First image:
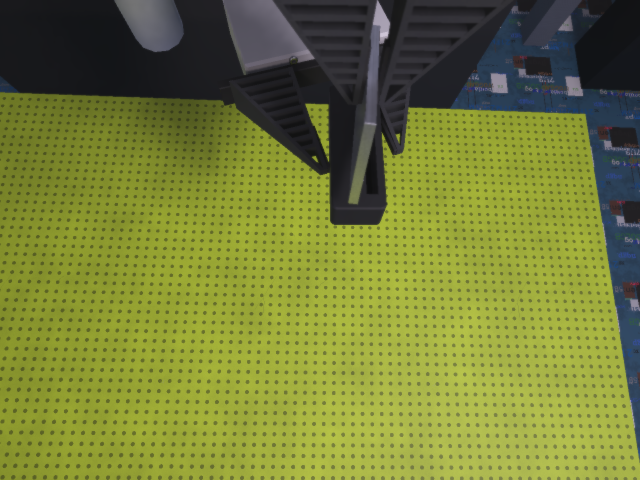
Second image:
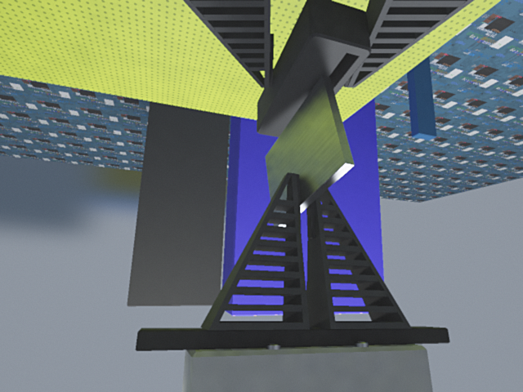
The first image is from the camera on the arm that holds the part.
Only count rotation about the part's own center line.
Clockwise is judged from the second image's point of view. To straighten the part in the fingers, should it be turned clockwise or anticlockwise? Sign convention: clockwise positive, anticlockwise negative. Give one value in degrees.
-6
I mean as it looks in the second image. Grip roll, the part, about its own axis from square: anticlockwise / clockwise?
Clockwise
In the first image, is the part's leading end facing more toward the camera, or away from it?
Away
